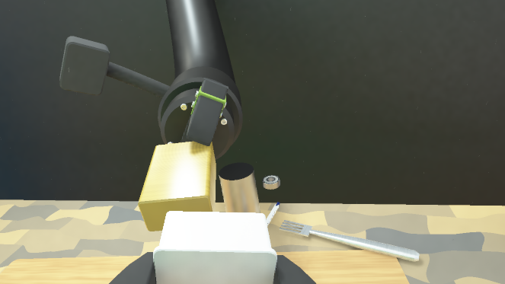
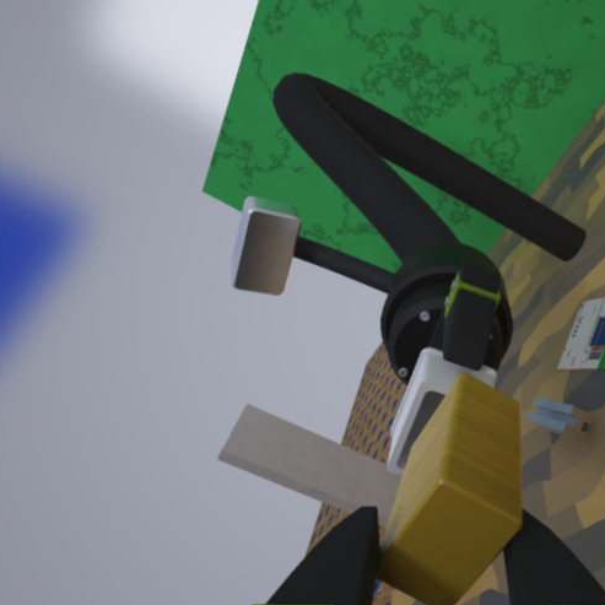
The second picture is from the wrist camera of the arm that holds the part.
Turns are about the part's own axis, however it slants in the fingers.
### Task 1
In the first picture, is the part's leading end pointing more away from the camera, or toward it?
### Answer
Toward

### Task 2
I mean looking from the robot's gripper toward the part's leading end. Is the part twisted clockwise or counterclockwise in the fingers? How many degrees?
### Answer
28.8° clockwise
